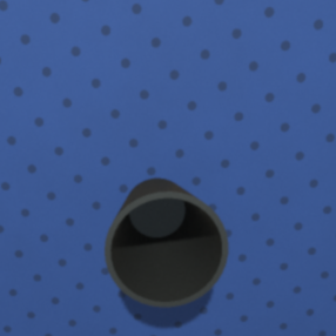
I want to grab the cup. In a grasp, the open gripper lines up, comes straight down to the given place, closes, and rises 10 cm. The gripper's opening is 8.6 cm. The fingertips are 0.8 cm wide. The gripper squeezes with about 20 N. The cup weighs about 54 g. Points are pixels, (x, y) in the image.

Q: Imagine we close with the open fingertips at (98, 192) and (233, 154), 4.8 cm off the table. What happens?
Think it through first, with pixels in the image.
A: Way in: clear.
The fingers overlap it by 3.7 cm from their tips.
They meet a corner or a slope.
That's too steep for friction to hold.
Answer: It slips out as the fingers close.
